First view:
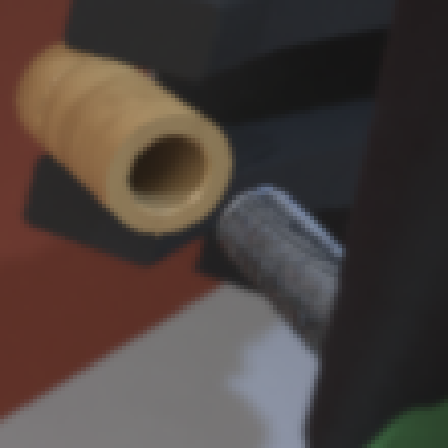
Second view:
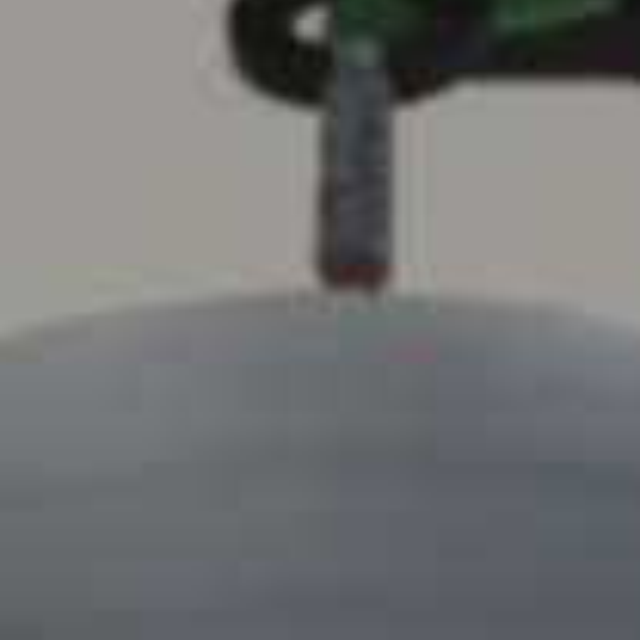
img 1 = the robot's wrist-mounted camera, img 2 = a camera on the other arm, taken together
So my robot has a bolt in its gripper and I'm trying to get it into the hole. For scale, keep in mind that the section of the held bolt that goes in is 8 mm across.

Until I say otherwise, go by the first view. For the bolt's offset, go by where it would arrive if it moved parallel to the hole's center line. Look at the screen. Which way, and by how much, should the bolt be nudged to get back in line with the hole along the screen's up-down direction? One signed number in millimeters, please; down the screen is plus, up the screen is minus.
+1.0 mm
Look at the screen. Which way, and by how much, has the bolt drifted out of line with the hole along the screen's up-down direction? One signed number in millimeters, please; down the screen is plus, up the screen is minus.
-1.0 mm
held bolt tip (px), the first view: (257, 224)
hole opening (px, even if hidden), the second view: (334, 447)
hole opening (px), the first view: (168, 174)
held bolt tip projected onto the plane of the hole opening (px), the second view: (346, 438)
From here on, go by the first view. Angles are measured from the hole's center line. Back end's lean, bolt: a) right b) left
b
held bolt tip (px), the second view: (354, 272)
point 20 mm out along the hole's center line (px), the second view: (343, 280)
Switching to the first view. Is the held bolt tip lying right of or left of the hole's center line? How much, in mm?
right, 1.5 mm
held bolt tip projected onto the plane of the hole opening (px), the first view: (183, 165)
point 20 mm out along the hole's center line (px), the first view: (241, 234)
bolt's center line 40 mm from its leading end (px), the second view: (359, 43)
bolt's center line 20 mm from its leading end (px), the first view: (325, 299)
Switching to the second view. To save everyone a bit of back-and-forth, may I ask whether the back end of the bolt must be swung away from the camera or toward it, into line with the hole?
Toward
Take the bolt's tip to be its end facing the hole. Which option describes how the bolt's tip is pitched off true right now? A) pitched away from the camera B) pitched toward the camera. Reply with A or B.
B
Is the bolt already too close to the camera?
Yes
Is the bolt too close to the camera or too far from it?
Too close
